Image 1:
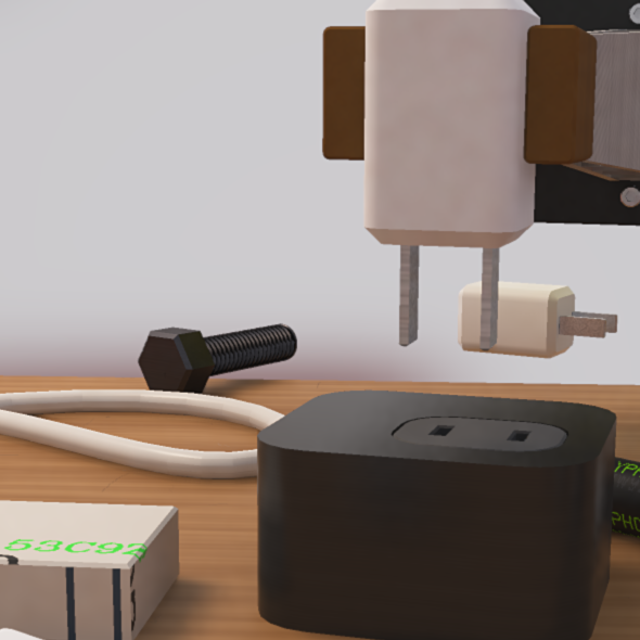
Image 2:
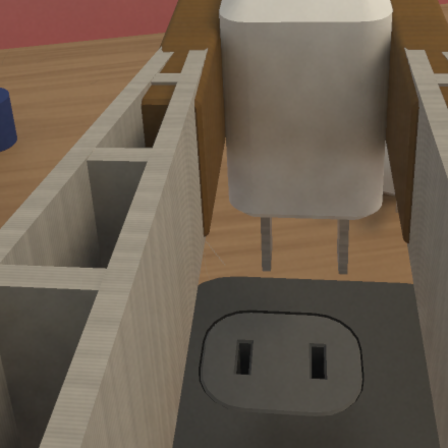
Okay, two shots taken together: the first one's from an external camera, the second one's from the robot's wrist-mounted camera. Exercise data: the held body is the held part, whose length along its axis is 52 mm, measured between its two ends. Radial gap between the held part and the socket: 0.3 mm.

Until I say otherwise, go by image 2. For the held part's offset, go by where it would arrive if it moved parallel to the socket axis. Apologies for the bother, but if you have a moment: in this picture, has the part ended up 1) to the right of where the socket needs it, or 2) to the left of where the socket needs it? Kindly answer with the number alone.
1
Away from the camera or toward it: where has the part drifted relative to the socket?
Away from it
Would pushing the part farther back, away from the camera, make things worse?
Yes
